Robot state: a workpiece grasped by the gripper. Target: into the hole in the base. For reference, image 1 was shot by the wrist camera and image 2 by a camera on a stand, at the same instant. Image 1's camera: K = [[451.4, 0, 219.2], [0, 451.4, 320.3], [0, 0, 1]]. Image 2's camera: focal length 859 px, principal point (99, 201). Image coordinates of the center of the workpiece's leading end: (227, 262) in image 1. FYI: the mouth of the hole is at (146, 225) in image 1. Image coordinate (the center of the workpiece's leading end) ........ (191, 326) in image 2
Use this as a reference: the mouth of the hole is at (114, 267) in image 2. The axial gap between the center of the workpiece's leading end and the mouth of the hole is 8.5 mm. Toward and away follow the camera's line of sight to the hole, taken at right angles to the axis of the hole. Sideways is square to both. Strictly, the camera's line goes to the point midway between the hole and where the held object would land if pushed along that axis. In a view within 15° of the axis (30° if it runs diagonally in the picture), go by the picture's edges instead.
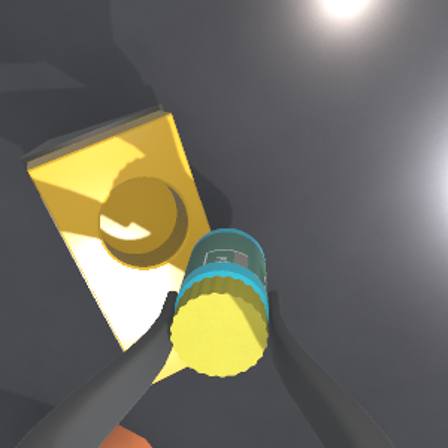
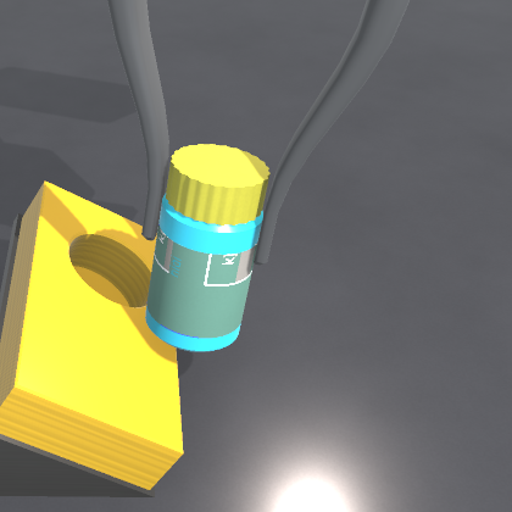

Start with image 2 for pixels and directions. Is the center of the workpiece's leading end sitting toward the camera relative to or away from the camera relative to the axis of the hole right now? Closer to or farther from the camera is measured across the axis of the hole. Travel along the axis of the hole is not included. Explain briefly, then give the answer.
Image 2: leading end at (191, 326), hole at (114, 267)
Image 1: leading end at (227, 262), hole at (146, 225)
Let g be the gap along the axis, d the offset away from image 2's camera, and s the offset to the right in image 2
s ≈ 31.9 mm
In image 2 it looks -1.0 mm out along the axis: 0.84 g + 0.54 d - 0.04 s = -1.0
In image 1 it looks 31.6 mm out along the axis: 0.33 g - 0.72 d + 0.62 s = 31.6
Solving: g = 8.4 mm, d = -12.6 mm
So: toward

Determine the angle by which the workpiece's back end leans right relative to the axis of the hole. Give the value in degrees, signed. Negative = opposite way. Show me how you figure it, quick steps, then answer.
Leading end at (191, 326)
50 mm back along its center line: (216, 188)
If it were straight, that would be at (282, 215)
The difference has a component of 69.1 px left
At about 3.44 px/mm, that's 69.1 / 3.44 = 20.1 mm
Its back end leans asin(20.1 / 50) = 24° that way, so its leading end points right
So: -24

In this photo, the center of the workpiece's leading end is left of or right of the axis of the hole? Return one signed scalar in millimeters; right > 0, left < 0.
31.9

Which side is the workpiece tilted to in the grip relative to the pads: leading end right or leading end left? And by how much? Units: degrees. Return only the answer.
0 degrees
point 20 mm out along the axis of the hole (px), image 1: (158, 240)
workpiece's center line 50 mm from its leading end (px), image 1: (220, 323)
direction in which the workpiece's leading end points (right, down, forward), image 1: [0.06, -0.49, 0.87]
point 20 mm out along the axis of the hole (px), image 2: (144, 226)
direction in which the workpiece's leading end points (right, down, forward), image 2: [-0.10, 0.88, 0.47]
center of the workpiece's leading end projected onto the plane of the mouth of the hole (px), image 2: (177, 343)
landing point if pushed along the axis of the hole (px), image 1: (220, 256)

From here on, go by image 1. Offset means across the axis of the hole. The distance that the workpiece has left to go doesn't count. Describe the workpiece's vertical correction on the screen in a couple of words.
Move it up

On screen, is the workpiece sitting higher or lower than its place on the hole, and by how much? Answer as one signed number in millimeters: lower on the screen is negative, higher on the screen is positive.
-16.2 mm

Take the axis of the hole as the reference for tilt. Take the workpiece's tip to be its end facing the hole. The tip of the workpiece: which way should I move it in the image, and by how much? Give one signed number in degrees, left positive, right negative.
24°

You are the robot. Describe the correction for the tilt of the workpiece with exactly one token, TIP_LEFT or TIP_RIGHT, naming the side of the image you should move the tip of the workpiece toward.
TIP_LEFT
